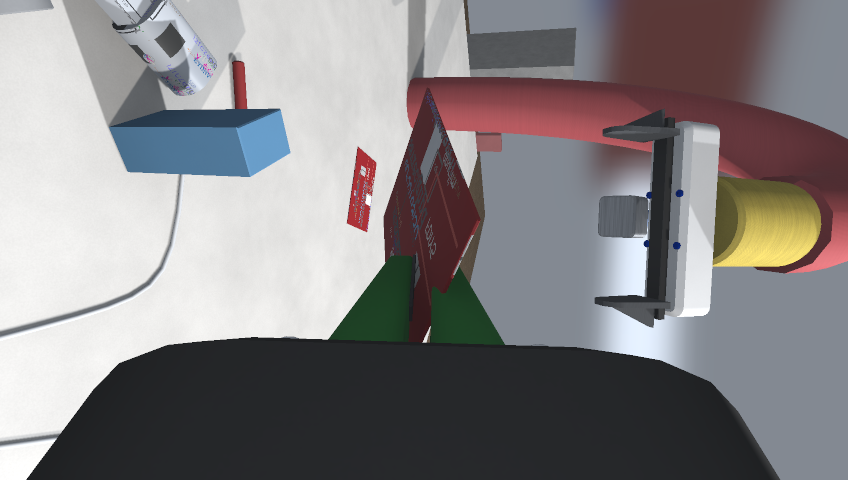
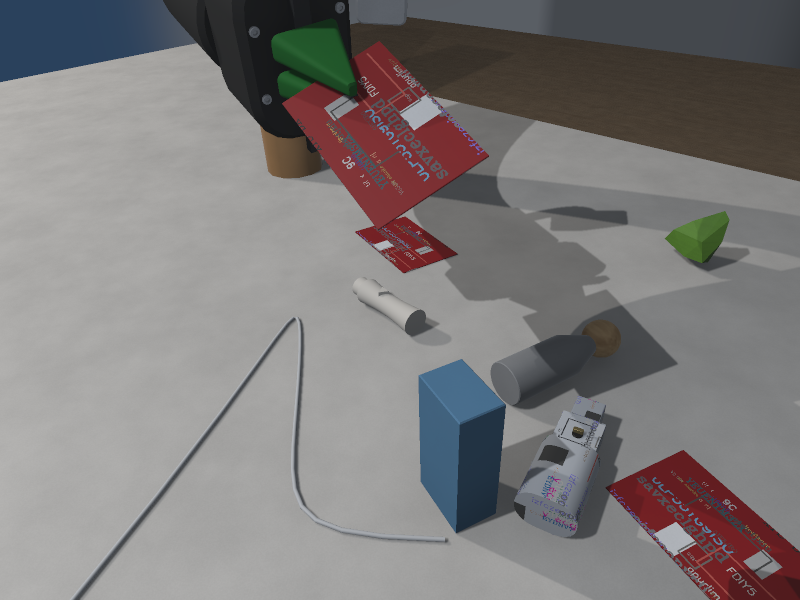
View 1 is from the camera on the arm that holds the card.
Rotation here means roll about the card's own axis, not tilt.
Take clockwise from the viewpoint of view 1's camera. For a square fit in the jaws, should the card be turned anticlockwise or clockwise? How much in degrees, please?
18° anticlockwise
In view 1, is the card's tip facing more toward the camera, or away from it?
away
